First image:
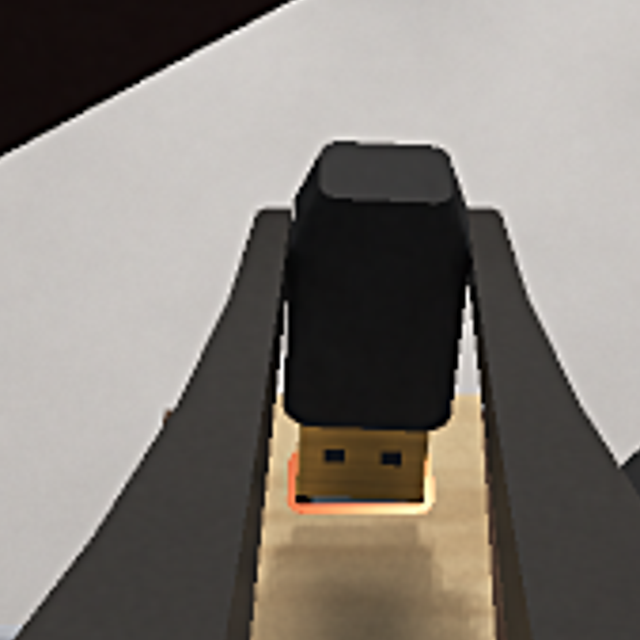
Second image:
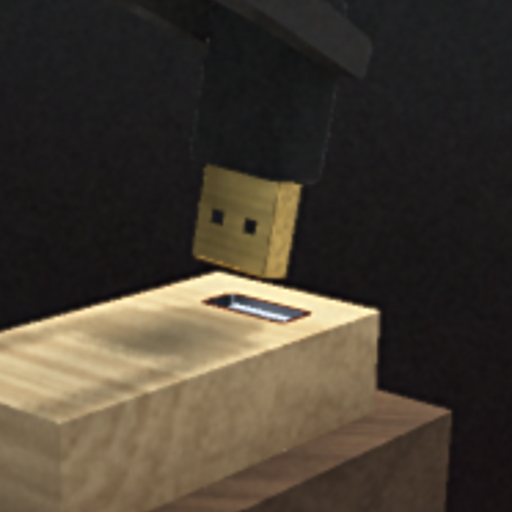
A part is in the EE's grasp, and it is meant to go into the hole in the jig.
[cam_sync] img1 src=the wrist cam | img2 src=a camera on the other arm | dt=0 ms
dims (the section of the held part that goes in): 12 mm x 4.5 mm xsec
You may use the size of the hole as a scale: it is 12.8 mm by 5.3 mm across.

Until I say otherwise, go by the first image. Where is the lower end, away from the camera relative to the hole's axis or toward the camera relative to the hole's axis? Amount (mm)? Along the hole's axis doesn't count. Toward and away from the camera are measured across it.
3.7 mm toward
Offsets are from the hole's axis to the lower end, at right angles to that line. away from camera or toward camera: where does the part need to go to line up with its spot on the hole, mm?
away from camera, 3.7 mm
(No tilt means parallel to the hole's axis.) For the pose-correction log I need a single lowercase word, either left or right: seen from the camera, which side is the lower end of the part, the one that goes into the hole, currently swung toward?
left
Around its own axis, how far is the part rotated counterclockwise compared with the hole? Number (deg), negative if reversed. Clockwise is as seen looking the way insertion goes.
0
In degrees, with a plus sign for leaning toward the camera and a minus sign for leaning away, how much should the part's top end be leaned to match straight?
+9°
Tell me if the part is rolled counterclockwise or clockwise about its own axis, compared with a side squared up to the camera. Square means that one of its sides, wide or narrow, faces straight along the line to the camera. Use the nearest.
counterclockwise
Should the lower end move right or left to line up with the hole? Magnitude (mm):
0.1 mm right
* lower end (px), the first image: [359, 480]
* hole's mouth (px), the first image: [360, 480]
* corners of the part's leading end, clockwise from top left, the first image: [297, 458], [421, 463], [422, 503], [295, 497]
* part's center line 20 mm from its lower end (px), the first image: [372, 323]
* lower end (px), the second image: [237, 266]
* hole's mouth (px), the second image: [256, 307]
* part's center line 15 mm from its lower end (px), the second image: [257, 146]
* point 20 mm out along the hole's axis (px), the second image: [259, 152]
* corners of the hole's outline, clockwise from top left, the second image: [205, 302], [231, 294], [307, 313], [281, 321]
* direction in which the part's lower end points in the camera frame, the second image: [-0.18, 0.95, 0.27]
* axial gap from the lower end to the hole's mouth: 6.1 mm
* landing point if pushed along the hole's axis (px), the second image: [237, 313]
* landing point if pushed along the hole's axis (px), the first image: [359, 516]
